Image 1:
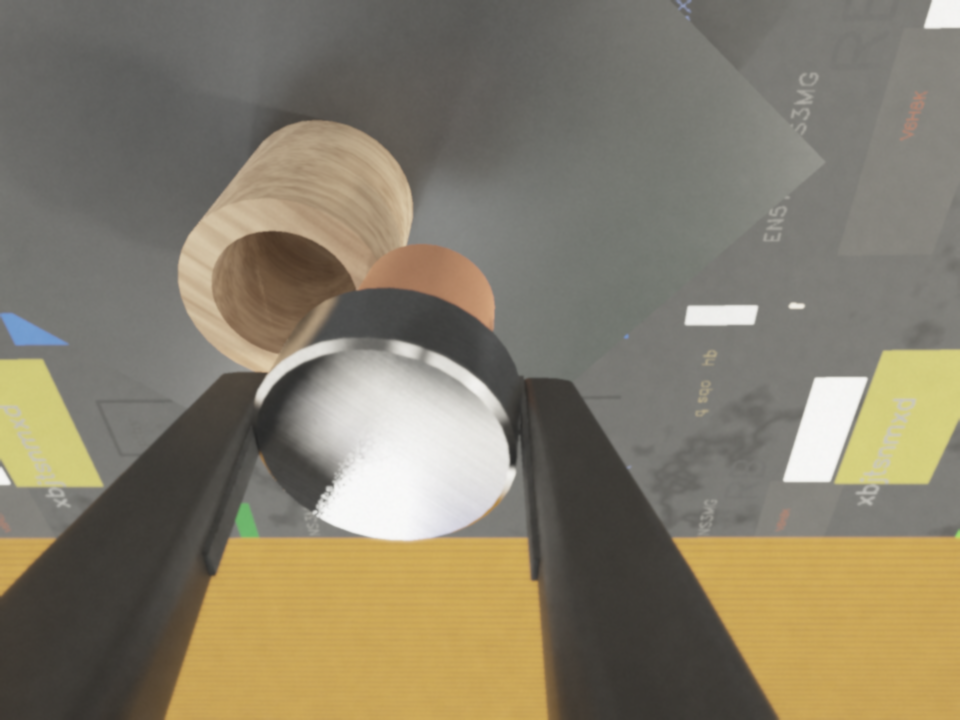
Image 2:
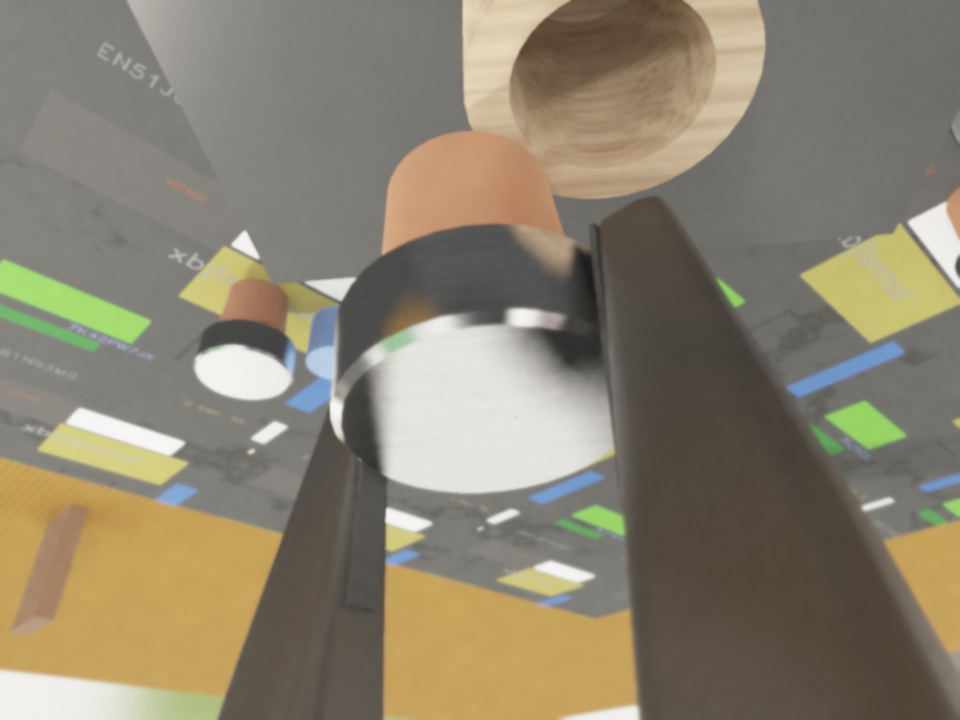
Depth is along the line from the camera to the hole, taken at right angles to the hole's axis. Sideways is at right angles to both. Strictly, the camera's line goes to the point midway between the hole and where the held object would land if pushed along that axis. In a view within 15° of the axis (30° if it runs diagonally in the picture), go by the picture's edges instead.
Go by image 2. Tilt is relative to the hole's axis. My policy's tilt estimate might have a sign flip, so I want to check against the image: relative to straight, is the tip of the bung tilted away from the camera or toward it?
The tip is tilted away from the camera.
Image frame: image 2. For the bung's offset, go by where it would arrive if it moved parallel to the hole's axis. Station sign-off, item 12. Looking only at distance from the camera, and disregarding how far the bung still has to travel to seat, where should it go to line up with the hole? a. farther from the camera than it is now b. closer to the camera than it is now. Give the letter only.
b
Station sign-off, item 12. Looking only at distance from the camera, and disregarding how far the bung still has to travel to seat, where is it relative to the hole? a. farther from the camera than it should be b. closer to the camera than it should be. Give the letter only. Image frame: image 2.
a
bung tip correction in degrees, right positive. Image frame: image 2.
4
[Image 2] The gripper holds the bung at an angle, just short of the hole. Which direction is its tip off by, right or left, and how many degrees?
Left, 4 degrees
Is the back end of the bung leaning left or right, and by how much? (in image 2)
Right, 4°
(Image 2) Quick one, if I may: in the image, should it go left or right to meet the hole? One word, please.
right
